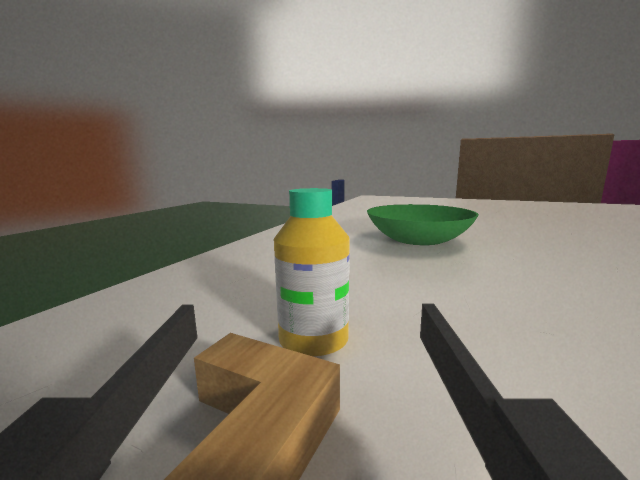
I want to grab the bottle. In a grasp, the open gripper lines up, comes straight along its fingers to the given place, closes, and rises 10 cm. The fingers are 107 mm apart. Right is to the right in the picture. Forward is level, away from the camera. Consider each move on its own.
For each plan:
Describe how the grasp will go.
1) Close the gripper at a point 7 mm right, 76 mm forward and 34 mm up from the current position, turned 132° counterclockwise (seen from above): It slips out of the fingers as they lift.
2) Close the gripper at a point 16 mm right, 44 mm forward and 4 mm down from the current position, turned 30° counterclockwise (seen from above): The fingers miss it, and close on air.
